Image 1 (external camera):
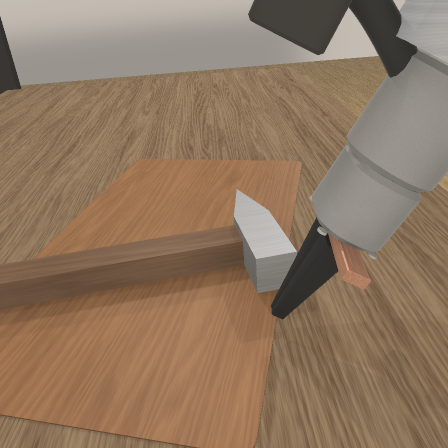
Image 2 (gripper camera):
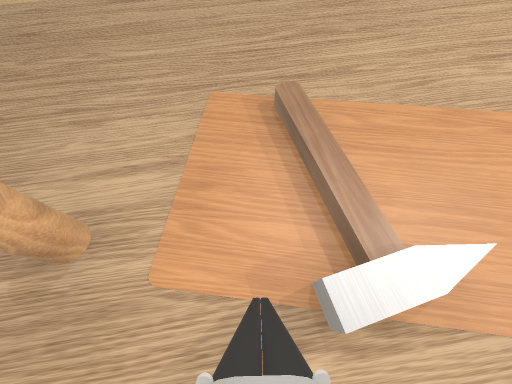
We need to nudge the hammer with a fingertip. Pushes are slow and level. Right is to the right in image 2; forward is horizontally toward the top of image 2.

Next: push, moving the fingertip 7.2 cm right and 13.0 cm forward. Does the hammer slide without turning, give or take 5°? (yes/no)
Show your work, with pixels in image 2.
The push goes from (260, 303) to (341, 136).
In image 2, it goes mostly up.
The center of mass is at (381, 265).
The push's line passes left of the center of mass.
Pushing up, left of the center of mass, turns it clockwise.
Answer: no

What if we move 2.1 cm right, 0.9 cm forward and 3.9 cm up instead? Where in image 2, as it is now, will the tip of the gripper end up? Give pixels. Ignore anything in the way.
(306, 280)

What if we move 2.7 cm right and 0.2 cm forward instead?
(305, 299)
